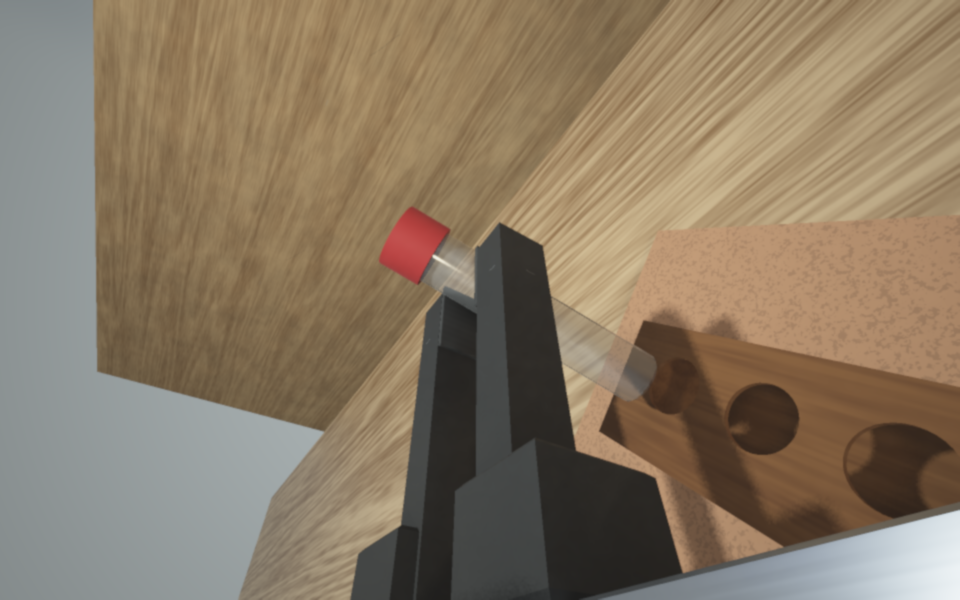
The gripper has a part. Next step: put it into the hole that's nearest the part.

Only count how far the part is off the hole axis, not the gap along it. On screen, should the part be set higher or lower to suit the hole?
higher

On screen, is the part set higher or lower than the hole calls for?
lower

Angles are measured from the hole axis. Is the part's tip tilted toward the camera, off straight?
Yes.

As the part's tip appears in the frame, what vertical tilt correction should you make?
Tip tilted up

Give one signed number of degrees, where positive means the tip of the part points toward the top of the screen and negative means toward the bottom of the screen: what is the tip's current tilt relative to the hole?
-7

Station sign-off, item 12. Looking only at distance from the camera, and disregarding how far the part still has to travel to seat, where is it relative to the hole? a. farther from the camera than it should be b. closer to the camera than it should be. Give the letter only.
a

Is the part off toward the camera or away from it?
away

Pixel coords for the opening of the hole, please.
[672, 385]

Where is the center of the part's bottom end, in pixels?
[640, 379]

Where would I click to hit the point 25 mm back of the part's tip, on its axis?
[568, 336]

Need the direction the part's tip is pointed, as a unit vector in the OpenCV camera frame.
[0.86, 0.51, 0.06]

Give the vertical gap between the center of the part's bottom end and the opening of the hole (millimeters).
11.5

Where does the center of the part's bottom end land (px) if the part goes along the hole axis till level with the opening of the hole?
[667, 391]

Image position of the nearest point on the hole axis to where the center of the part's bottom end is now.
[646, 373]
